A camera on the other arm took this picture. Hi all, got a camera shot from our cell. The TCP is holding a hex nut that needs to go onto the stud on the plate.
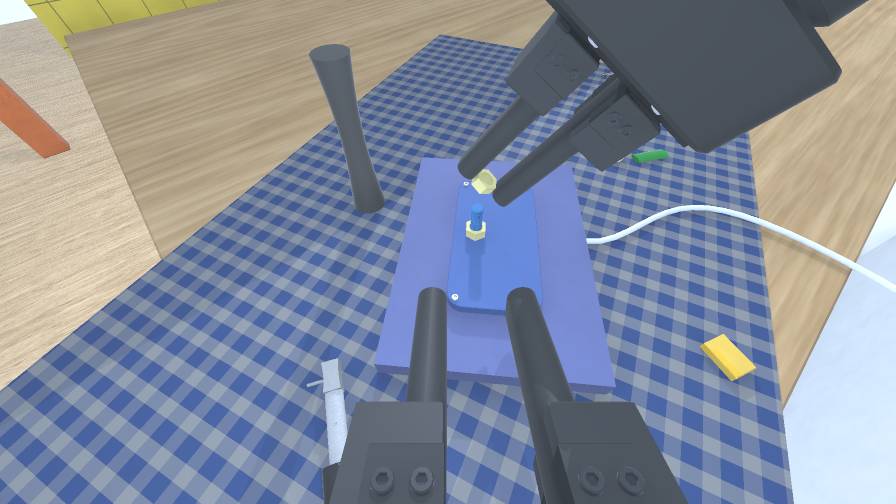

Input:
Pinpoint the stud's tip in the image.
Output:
(477, 207)
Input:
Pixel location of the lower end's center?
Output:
(480, 185)
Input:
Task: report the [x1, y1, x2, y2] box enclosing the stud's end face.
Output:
[471, 203, 483, 211]
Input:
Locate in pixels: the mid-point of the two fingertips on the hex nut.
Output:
(485, 180)
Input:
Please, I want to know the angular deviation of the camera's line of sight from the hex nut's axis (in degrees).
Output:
53
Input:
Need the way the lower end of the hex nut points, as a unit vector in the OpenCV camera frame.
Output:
[-0.53, 0.40, 0.75]
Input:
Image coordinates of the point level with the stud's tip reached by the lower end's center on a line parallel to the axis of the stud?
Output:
(478, 205)
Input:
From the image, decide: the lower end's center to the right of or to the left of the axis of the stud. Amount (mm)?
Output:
0.6 mm right
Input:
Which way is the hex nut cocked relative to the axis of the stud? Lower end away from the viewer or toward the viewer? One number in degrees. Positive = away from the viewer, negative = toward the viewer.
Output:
6
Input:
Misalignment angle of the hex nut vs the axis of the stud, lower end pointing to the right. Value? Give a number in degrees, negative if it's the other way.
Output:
-34
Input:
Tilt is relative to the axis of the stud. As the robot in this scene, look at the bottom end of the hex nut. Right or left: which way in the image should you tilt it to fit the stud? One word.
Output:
right
